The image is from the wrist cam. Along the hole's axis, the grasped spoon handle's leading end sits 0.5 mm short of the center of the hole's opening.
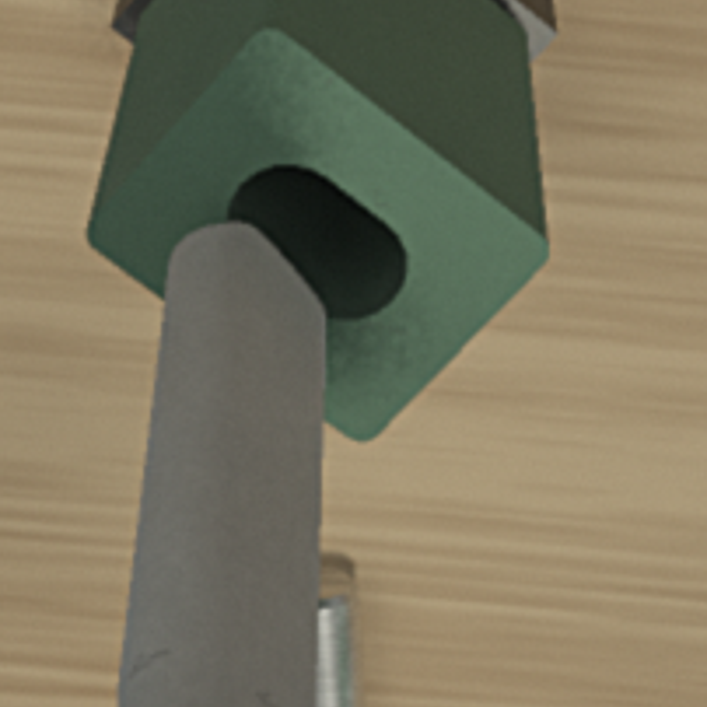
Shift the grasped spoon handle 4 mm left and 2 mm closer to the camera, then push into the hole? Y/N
No. That move goes the wrong way. Swing the grasped spoon handle's back end 5° closer to the camera, pivoting on its leading end. Roll it 12° counterclockwise, as seen from its back end. Shift the grasped spoon handle 4 mm right and 2 mm closer to the camera. Then slide it straight in.
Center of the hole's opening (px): (317, 243)
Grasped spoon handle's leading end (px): (249, 265)
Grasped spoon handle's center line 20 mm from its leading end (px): (237, 439)
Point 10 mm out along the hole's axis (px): (312, 312)
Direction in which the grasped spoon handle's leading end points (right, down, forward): [0.01, -0.52, 0.85]
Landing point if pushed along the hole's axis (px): (250, 262)
